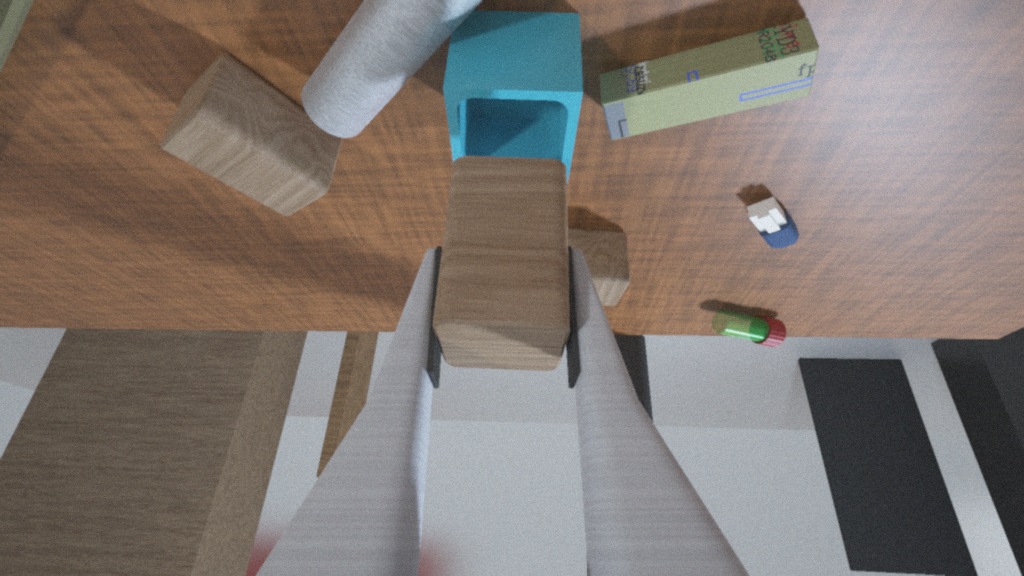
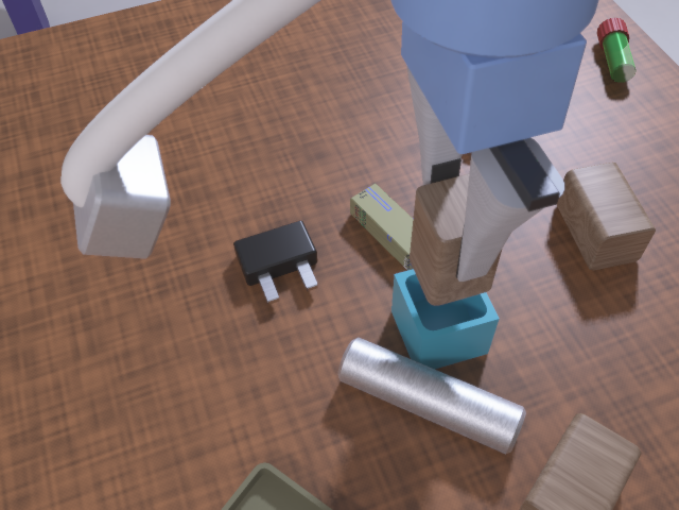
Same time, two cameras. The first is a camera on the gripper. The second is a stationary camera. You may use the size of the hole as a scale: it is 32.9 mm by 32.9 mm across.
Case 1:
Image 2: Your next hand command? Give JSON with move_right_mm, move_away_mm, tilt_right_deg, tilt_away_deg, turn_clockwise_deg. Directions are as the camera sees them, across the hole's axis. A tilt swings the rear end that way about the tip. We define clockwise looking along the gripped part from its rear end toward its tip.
{"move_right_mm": 0.2, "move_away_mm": 0.1, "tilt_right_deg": 0, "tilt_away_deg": 0, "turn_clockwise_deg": 0}
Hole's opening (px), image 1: (512, 141)
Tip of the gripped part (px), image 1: (509, 192)
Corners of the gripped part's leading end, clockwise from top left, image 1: (455, 155), (564, 159), (555, 223), (463, 220)
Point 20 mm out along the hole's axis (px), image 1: (509, 191)
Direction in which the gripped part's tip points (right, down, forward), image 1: [0.04, -0.88, 0.48]
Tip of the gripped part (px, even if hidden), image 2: (449, 272)
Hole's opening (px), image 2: (445, 295)
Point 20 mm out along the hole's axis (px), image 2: (450, 273)
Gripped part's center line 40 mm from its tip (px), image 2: (459, 219)
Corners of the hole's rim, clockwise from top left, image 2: (402, 277), (463, 261), (490, 314), (426, 333)
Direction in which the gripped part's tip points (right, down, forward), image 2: [0.02, 0.58, 0.82]
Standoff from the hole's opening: 20.6 mm
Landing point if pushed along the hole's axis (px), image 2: (445, 296)
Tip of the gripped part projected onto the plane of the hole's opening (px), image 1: (512, 140)

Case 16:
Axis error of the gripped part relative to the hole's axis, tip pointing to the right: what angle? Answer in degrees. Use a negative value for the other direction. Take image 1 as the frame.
0
